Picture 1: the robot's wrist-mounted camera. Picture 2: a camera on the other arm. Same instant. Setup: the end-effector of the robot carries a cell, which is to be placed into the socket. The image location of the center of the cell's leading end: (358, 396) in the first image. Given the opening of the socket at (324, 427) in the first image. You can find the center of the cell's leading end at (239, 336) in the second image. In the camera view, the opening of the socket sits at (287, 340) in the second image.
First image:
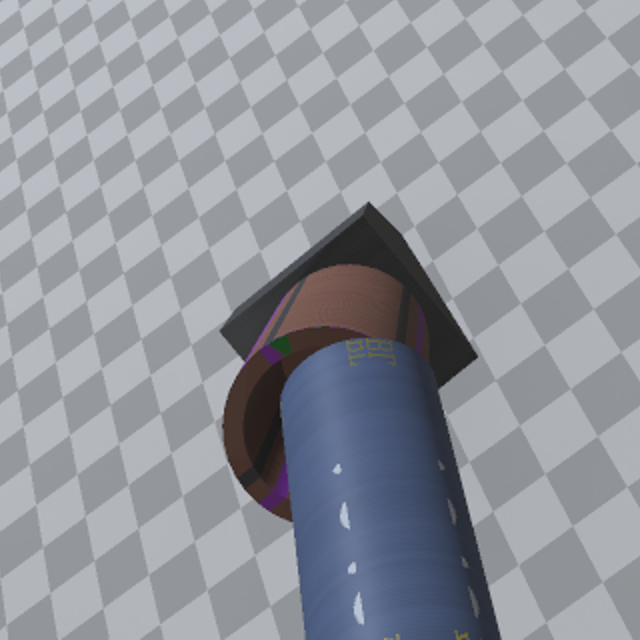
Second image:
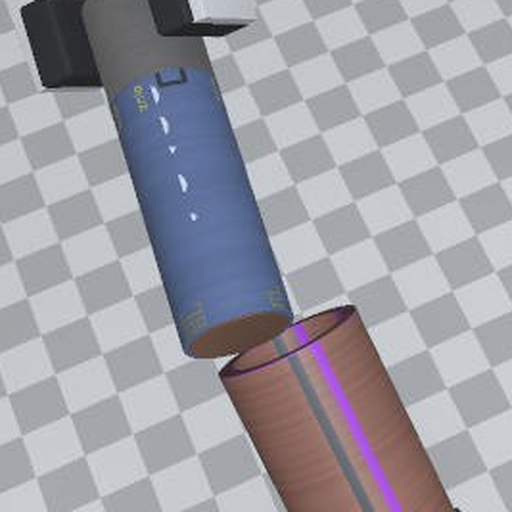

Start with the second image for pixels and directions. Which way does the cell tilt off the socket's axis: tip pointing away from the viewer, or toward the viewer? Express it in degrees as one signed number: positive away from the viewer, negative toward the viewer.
-29

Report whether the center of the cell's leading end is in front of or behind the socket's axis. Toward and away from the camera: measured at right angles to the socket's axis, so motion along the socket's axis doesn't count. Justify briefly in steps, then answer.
The second image: tip at (239, 336), socket at (287, 340)
The first image: tip at (358, 396), socket at (324, 427)
Let g be the gap along the axis, d the offset away from the second image's camera, and s the offset to the right in the second image
s ≈ -6.5 mm
In the second image it looks 4.1 mm out along the axis: 0.98 g + 0.18 d = 4.1
In the first image it looks 2.8 mm across the axis (right is positive): 0.8 d - 0.6 s = 2.8
Solving: g = 4.4 mm, d = -1.4 mm
Answer: In front

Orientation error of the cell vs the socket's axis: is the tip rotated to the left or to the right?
Left

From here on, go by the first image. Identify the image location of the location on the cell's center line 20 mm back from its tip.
(382, 529)

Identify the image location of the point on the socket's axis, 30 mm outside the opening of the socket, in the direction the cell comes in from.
(298, 517)

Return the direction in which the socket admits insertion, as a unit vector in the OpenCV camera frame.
[-0.03, -0.05, 1.00]

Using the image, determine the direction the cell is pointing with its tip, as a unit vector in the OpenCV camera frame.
[-0.20, -0.51, 0.84]

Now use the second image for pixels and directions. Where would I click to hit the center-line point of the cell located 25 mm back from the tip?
(197, 200)

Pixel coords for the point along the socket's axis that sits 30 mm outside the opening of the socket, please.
(206, 176)

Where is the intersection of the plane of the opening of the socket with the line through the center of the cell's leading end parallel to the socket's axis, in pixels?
(251, 360)

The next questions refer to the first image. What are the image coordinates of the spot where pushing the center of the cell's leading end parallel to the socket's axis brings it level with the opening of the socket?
(361, 386)

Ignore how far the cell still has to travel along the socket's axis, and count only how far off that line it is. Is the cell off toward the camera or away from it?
toward

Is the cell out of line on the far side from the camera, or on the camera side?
On the camera side, 5.9 mm.
